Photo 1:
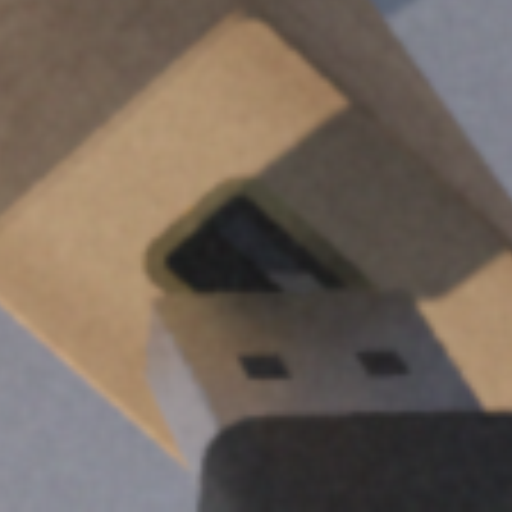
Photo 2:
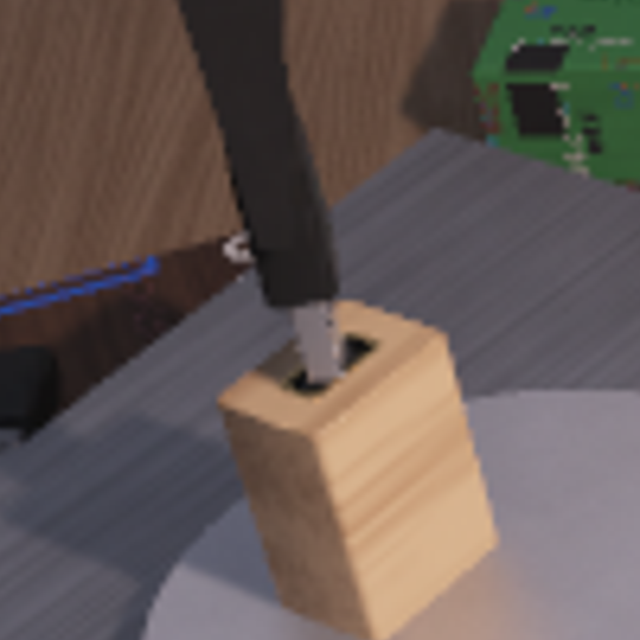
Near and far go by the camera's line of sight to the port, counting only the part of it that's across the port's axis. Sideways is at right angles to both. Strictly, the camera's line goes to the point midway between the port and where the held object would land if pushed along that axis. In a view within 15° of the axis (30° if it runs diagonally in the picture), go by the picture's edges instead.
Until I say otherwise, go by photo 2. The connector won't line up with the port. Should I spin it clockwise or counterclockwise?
Spin it 44° clockwise.

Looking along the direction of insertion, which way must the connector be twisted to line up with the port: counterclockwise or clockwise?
clockwise

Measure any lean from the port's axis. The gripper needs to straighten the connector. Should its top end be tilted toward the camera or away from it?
toward

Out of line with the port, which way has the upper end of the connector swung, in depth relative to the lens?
Away from the lens

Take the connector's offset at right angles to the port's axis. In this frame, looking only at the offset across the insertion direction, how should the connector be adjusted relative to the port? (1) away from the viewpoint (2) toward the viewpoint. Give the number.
1
